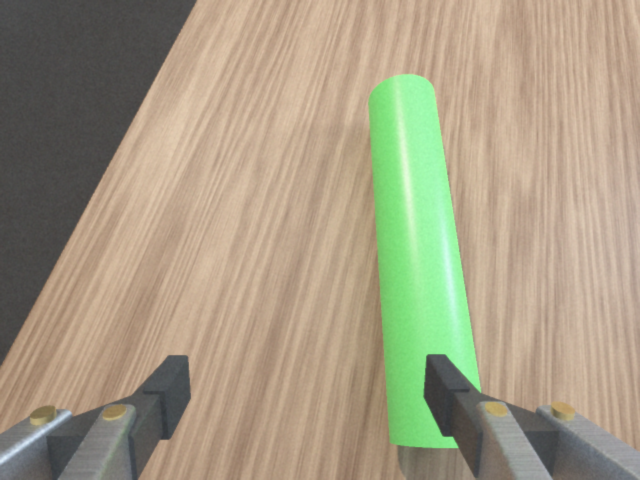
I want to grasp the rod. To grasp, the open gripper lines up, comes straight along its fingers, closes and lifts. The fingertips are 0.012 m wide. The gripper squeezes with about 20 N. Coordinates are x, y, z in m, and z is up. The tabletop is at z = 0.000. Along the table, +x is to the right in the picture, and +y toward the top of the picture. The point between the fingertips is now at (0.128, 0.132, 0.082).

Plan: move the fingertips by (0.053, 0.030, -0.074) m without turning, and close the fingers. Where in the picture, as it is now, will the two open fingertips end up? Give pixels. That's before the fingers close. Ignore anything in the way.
(346, 323) and (480, 323)

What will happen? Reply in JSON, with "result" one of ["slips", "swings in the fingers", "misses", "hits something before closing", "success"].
{"result": "success"}
